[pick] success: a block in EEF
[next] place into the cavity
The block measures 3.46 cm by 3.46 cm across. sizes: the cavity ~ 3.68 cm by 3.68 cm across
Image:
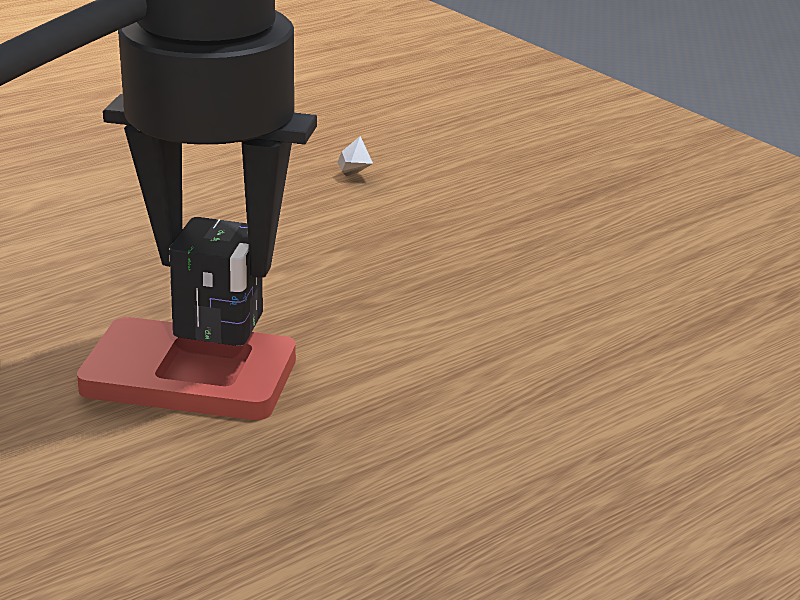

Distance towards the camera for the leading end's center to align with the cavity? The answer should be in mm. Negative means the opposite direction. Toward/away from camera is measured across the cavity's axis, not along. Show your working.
Leading end at (218, 323), cavity at (204, 360)
Gap along the axis ≈ 5.2 mm
Pushed straight in, it lands at (218, 332)
Its miss has a component of 26.8 px farther from the camera
Scale that way ≈ 1.14 px/mm
Offset = 26.8 / 1.14 = 23.5 mm
Answer: 23.5

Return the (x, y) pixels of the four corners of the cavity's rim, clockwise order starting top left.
(178, 335), (254, 344), (232, 387), (152, 377)

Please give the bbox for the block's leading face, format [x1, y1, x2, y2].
[172, 301, 263, 346]

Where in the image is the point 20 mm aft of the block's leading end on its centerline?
(217, 286)
